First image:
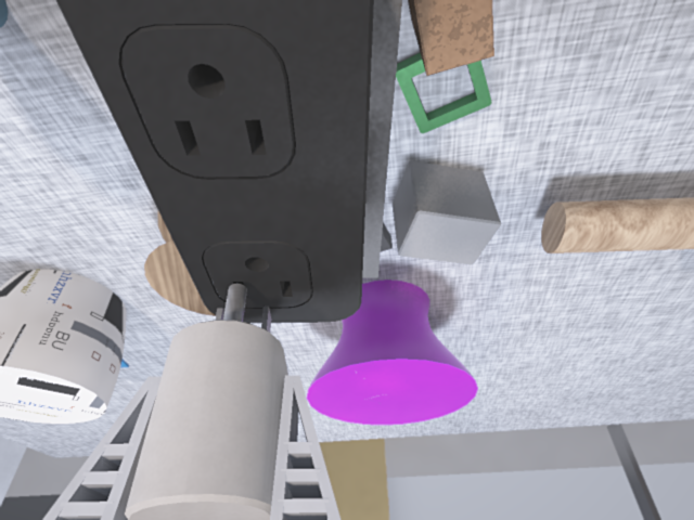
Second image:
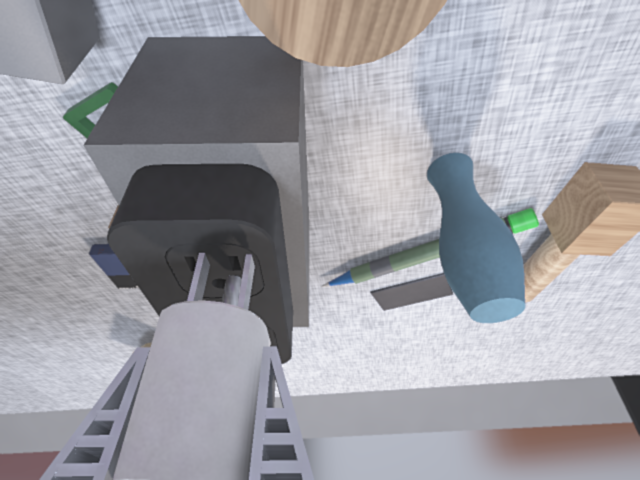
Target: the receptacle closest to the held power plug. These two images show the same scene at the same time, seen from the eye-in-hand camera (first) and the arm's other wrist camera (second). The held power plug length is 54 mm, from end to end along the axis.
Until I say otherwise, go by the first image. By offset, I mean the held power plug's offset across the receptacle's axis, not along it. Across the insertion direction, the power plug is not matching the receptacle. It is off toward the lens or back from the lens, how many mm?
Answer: Back from the lens, 8 mm.

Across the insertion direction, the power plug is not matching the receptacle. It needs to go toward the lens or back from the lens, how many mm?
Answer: Toward the lens, 8 mm.

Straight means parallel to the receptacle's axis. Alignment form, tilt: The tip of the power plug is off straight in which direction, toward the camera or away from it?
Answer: The tip is off straight by 5° away from the camera.

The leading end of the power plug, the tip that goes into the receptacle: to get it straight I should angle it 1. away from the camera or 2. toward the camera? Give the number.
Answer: 2

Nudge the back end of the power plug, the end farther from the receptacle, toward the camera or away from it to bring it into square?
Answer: Away from it

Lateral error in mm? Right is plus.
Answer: -4 mm

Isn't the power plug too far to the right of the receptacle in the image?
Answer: No

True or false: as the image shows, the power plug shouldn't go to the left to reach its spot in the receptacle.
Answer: True
